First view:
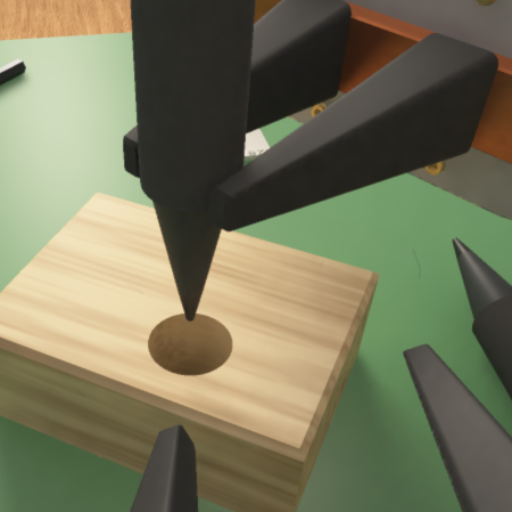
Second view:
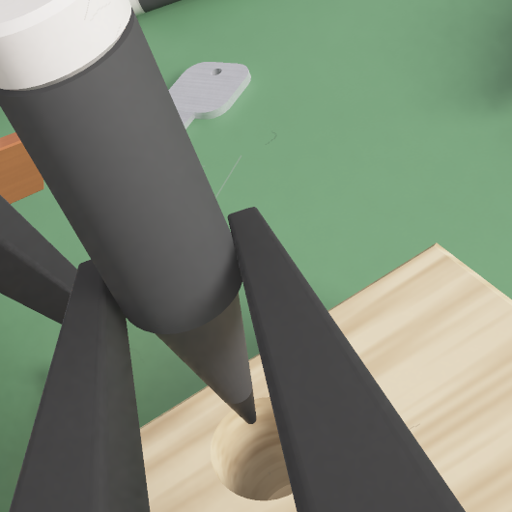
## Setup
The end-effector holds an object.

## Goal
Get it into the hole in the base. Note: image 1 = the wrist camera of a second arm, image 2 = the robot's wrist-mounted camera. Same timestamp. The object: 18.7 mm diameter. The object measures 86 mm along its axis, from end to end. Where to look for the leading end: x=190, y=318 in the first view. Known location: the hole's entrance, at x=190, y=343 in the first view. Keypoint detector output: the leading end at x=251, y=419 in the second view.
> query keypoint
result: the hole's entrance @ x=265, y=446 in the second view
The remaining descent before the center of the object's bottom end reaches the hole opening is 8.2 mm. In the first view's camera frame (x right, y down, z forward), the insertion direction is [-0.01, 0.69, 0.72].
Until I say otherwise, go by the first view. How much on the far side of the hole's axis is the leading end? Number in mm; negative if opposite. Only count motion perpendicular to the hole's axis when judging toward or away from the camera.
-0.1
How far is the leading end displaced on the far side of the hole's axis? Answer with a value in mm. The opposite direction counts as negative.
-0.1
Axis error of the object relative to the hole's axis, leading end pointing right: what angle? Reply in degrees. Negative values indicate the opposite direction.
0
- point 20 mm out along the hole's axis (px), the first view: x=190, y=277
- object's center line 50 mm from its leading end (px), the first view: x=191, y=107
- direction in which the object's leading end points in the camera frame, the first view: [-0.01, 0.69, 0.72]
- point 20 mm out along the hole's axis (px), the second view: x=230, y=378
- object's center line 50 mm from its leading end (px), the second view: x=144, y=211
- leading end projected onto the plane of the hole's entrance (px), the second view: x=264, y=445
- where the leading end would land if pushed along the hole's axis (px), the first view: x=189, y=343
